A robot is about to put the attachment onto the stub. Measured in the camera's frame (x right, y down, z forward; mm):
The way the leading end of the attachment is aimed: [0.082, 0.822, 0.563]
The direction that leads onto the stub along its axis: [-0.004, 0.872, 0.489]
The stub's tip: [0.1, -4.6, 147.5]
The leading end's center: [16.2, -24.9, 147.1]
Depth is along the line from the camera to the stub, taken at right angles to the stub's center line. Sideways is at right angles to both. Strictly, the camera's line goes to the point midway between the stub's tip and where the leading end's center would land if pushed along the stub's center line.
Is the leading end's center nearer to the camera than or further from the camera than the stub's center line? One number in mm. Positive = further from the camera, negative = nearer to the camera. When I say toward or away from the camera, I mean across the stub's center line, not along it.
+10.6
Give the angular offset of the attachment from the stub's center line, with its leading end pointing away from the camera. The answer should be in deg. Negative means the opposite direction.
+5
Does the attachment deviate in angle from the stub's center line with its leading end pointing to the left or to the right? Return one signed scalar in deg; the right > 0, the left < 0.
+5
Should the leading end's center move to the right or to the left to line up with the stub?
Left
